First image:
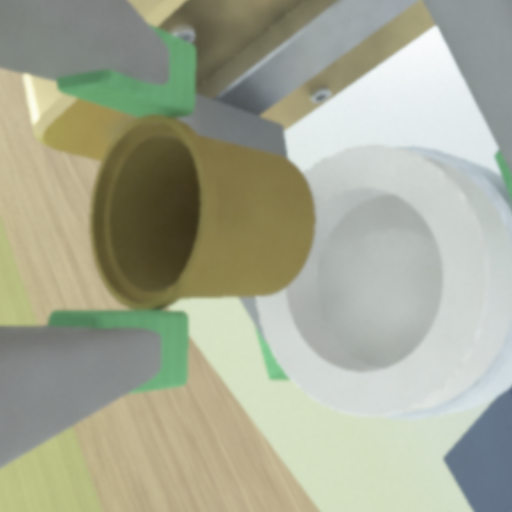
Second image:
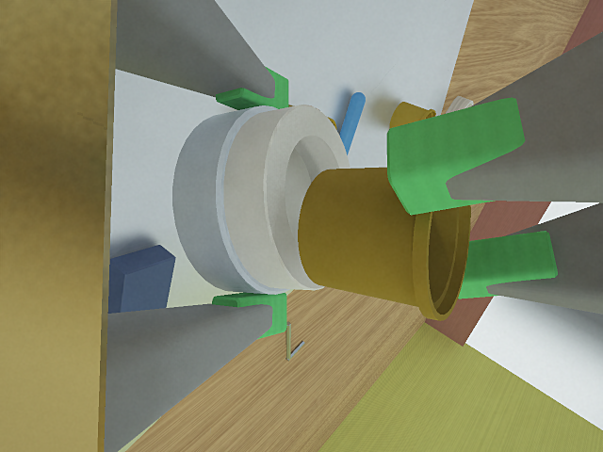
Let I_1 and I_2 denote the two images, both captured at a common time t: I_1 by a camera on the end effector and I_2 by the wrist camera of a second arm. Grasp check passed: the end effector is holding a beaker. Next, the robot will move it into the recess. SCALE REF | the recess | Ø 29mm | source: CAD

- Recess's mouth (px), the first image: (358, 279)
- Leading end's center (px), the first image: (262, 224)
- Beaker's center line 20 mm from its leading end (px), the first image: (160, 214)
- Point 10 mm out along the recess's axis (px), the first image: (322, 277)
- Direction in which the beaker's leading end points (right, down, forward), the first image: [0.73, 0.06, 0.69]
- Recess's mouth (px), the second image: (318, 198)
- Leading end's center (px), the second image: (330, 227)
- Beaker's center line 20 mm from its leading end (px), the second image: (432, 237)
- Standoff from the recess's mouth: 9.4 mm
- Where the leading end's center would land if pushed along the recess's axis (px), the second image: (289, 228)
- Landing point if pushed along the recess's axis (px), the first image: (297, 229)
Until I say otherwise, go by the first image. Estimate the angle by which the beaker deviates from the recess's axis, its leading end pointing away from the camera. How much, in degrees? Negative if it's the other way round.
-7
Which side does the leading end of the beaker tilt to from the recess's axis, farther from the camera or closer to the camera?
Closer
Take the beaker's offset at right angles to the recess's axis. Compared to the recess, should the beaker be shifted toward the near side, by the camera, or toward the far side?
Toward the near side, 12.9 mm.
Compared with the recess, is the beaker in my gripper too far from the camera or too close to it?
It's too far from the camera.
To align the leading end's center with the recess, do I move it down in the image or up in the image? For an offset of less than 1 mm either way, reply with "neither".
Down
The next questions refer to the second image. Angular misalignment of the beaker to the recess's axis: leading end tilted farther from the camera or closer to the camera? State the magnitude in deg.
Farther, 3 degrees
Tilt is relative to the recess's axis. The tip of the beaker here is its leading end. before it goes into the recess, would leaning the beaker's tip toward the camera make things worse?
no
